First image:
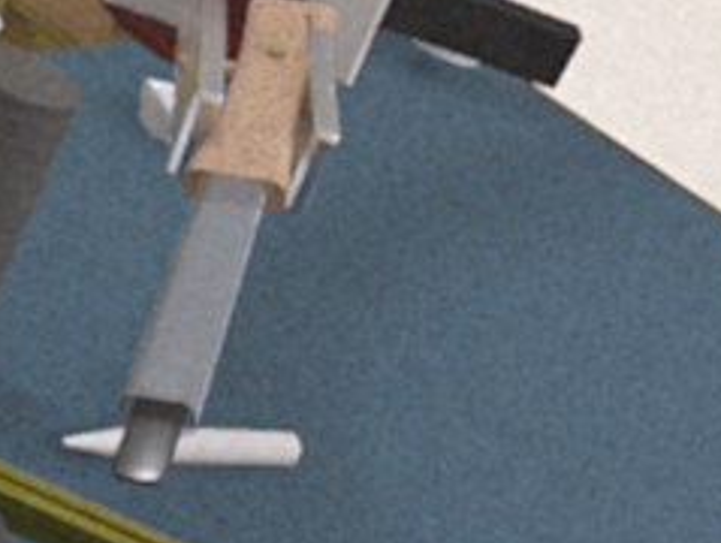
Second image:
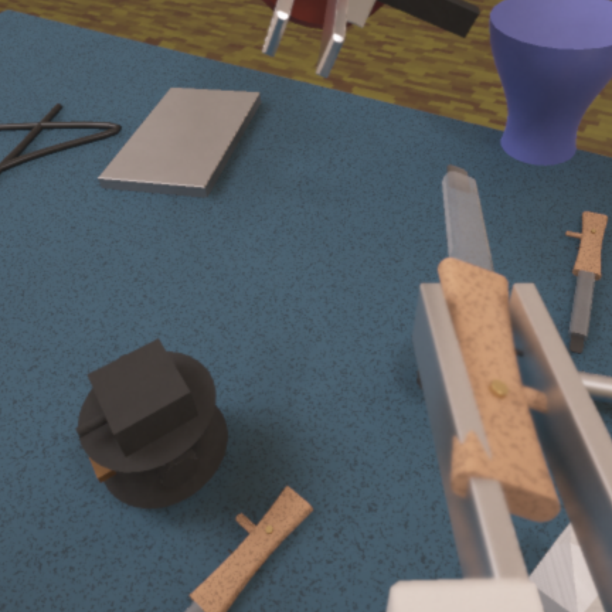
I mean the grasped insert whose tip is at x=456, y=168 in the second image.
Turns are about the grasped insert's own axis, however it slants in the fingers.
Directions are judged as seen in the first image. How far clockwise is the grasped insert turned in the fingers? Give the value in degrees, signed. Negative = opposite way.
-17
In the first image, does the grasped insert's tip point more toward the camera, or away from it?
toward
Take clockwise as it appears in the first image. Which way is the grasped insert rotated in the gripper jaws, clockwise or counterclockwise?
counterclockwise
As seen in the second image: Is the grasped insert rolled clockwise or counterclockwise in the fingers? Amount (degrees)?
17 deg clockwise
